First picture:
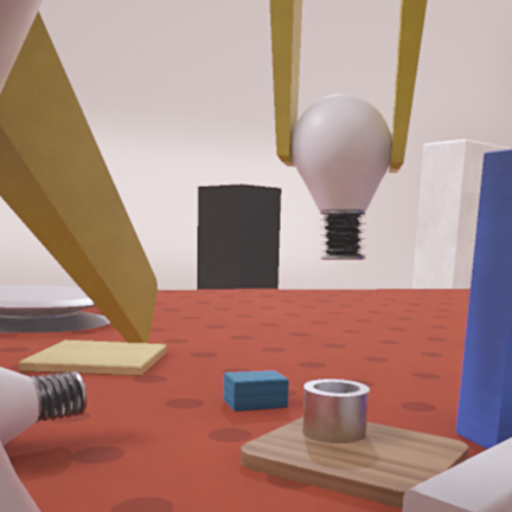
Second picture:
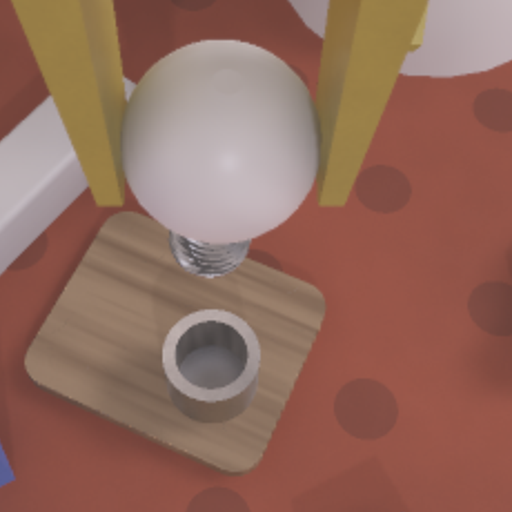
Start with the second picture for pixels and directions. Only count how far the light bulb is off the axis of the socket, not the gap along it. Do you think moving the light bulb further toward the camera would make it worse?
No
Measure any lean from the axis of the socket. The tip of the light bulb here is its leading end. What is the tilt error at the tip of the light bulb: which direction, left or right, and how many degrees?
Left, 4°
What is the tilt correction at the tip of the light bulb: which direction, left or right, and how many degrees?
Right, 4°
